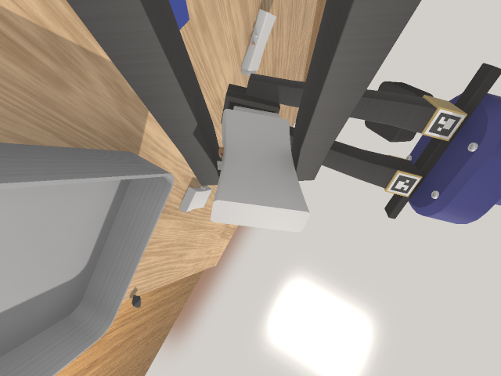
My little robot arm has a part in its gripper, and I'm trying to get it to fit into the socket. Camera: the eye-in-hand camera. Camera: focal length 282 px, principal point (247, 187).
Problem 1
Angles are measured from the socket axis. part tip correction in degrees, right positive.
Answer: 3
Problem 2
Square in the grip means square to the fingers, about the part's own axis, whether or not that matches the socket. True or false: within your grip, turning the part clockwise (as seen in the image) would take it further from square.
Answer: True
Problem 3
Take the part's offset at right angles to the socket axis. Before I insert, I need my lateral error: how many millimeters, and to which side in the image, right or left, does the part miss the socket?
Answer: 2.9 mm, right
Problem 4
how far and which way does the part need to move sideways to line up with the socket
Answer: 2.9 mm left
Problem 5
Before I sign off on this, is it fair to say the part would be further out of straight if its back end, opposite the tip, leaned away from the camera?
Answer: Yes
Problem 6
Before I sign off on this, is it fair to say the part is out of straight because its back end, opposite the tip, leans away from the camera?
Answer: Yes
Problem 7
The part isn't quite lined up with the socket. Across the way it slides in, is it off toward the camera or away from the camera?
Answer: toward
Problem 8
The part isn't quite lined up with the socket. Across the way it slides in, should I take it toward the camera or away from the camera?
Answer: away
